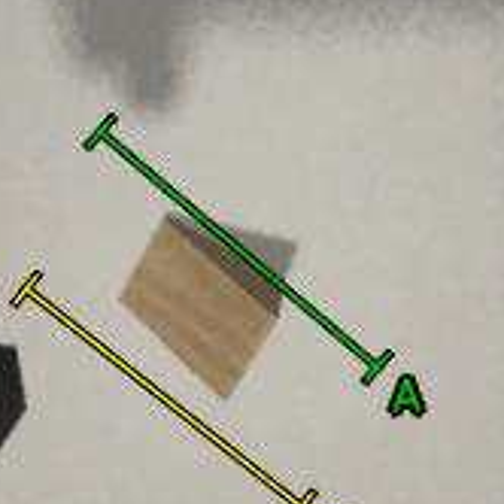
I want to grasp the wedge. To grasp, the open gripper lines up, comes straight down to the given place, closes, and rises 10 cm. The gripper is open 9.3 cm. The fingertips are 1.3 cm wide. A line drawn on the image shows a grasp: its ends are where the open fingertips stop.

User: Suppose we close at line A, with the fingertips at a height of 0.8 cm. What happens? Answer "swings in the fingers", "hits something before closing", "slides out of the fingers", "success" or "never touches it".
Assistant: slides out of the fingers
